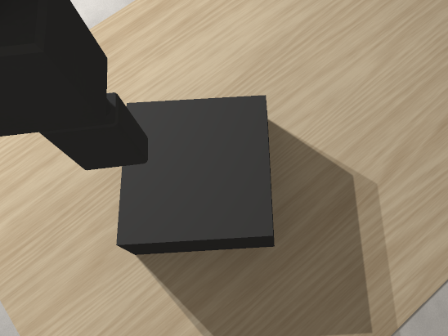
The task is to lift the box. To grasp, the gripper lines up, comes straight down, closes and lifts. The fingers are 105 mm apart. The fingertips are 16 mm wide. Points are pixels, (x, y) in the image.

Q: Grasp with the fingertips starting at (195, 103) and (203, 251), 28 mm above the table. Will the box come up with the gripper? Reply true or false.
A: true
